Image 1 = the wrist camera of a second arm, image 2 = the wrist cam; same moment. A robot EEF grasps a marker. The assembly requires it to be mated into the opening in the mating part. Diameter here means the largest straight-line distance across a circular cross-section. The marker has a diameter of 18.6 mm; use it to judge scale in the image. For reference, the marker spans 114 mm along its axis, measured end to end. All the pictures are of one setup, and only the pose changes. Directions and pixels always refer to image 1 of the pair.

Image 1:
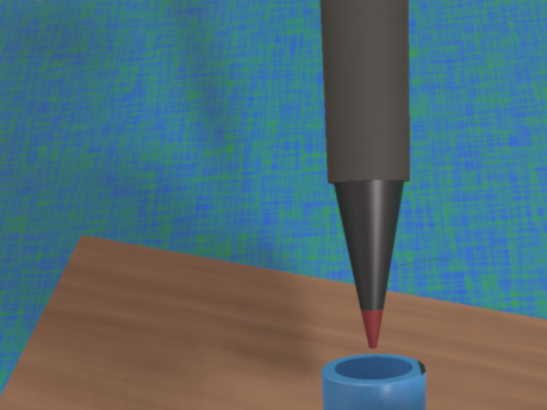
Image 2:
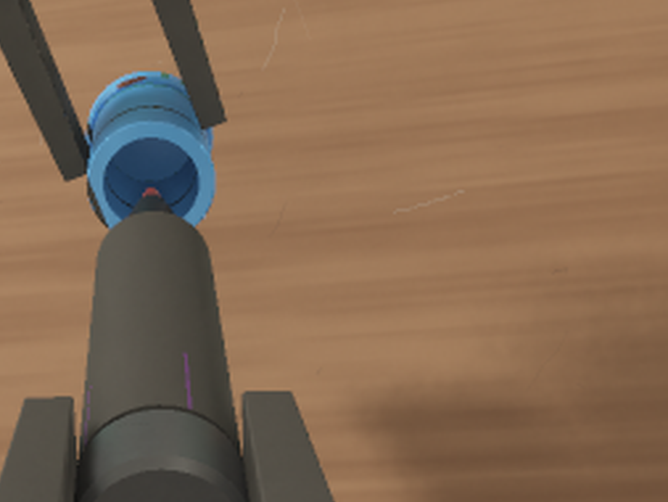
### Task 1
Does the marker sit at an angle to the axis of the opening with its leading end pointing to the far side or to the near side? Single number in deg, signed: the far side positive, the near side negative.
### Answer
0
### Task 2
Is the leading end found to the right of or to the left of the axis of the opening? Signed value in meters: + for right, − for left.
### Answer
0.0000

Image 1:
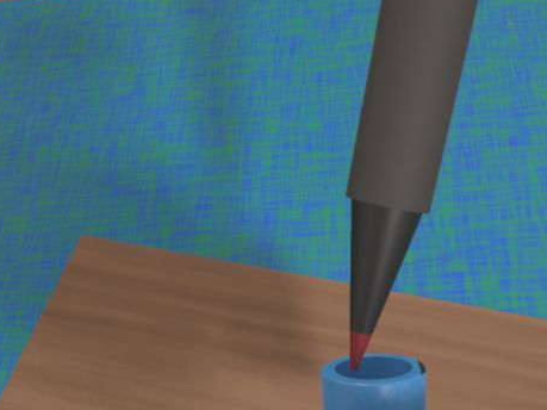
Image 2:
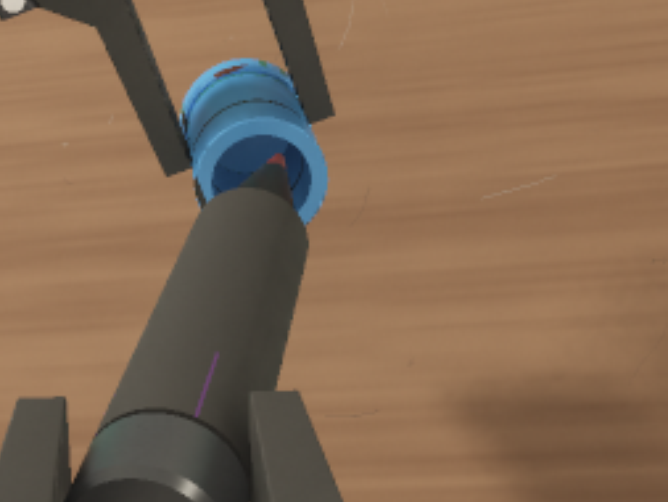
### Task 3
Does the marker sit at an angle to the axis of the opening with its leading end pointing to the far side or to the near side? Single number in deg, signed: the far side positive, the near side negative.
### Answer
3
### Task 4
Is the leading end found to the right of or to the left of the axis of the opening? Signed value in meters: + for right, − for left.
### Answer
-0.0048

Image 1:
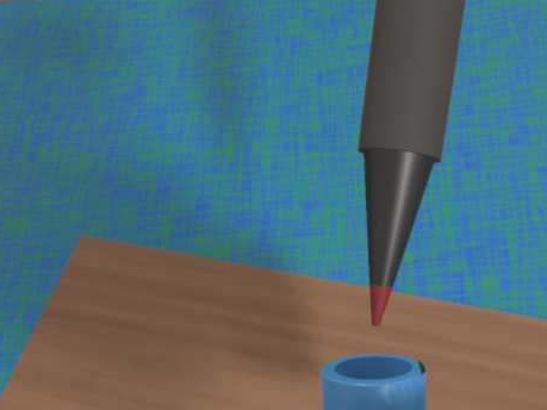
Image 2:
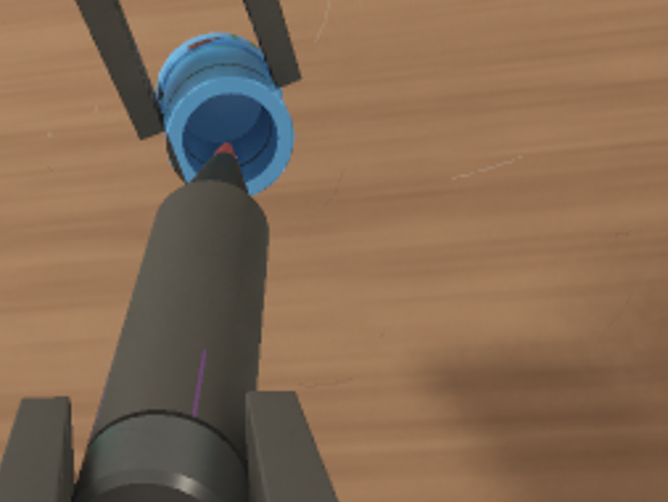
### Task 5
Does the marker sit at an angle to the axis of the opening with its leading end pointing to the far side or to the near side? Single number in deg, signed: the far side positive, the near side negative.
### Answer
-2
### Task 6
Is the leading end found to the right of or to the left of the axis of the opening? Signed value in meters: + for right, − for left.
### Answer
0.0008

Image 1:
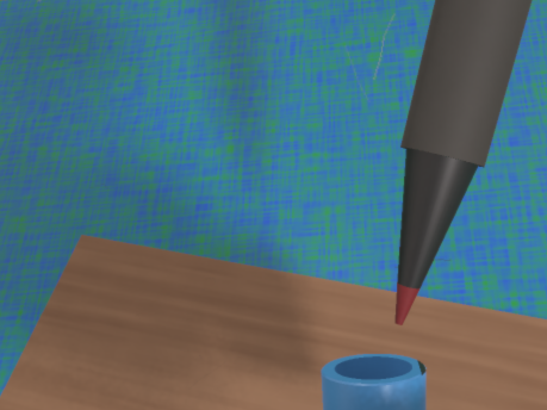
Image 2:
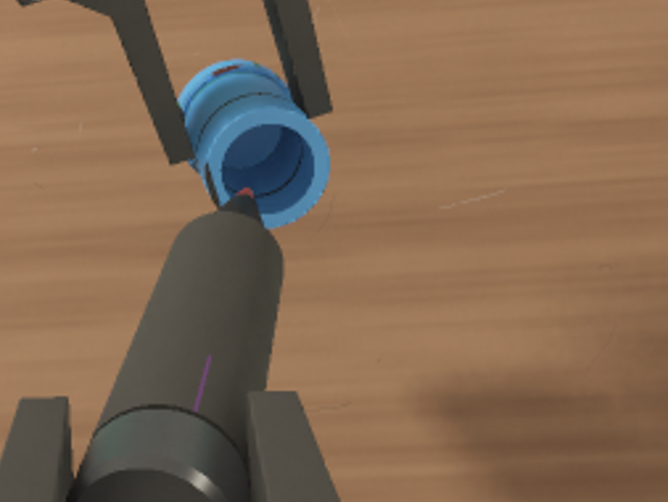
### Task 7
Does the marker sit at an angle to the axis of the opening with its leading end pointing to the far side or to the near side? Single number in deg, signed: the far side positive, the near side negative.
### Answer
4
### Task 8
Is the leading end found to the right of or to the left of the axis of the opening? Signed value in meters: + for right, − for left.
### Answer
0.0062

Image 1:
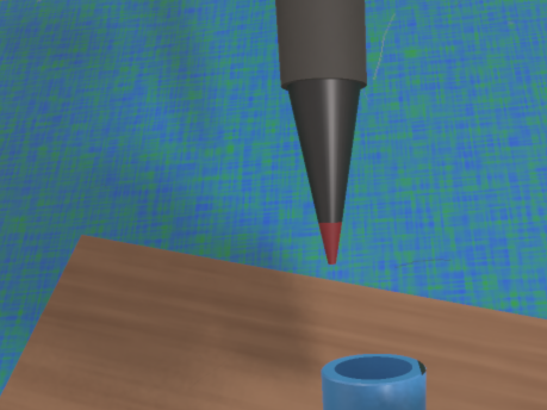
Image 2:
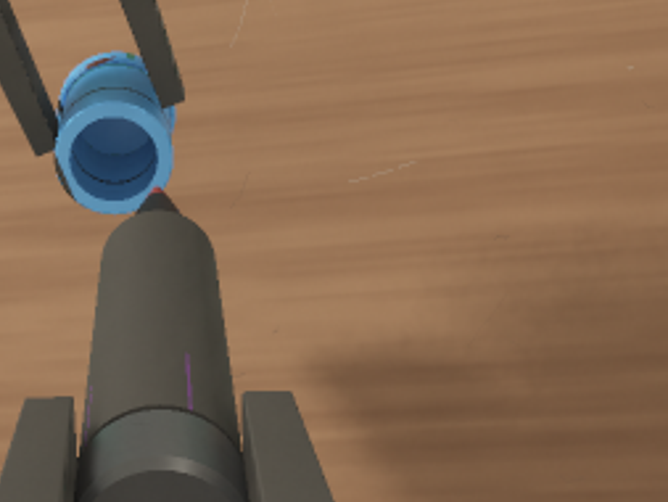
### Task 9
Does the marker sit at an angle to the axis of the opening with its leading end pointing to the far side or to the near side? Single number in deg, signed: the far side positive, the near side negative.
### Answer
2
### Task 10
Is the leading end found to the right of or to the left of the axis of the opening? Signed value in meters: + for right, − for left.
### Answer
-0.0091
